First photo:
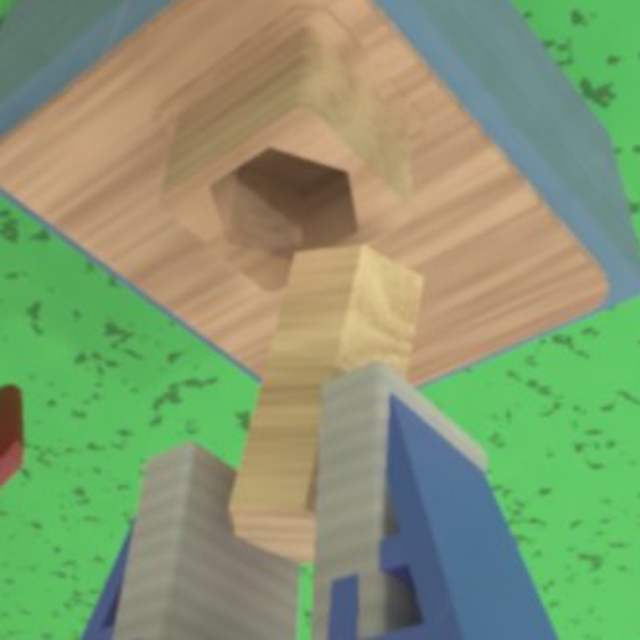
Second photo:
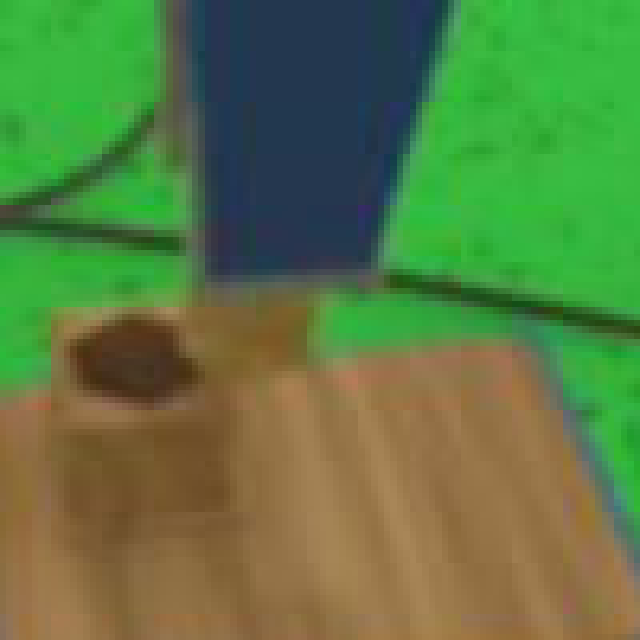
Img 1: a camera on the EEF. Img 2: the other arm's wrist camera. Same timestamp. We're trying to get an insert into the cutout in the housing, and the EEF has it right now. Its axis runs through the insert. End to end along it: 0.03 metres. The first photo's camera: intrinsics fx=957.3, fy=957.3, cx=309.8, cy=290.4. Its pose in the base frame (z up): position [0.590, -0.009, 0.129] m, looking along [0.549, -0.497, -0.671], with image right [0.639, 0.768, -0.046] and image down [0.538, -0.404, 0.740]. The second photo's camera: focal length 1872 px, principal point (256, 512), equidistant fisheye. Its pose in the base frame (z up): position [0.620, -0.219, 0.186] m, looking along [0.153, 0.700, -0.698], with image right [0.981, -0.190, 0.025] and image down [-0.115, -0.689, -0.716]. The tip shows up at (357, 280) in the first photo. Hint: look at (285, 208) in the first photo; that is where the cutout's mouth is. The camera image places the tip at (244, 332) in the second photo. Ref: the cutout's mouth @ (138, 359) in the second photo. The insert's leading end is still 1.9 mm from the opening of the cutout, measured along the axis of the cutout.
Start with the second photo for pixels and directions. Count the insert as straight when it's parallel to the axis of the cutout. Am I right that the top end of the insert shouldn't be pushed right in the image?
Yes

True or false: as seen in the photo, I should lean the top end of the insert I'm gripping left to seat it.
True

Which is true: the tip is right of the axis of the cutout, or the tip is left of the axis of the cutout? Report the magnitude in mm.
right, 12 mm

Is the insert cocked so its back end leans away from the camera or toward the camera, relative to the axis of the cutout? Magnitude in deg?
toward, 13.6°

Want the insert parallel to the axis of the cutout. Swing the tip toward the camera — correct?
yes

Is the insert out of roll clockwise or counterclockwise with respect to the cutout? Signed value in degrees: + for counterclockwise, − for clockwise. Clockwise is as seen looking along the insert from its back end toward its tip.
-13.1

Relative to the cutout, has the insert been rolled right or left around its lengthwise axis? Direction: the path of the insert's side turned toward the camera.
left

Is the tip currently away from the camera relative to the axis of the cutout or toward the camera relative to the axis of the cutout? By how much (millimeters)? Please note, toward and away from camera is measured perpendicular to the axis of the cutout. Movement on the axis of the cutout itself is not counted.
away, 2 mm
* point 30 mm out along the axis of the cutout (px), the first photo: (263, 444)
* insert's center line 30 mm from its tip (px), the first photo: (301, 536)
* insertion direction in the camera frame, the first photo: [0.05, -0.74, 0.67]
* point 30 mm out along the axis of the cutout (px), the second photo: (134, 132)
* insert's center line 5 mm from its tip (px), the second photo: (248, 304)
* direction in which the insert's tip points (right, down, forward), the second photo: [-0.11, 0.53, 0.84]
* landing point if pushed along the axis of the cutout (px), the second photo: (243, 345)
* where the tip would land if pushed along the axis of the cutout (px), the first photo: (357, 268)

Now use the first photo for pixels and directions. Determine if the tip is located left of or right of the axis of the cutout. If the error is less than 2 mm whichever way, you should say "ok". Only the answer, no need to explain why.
right
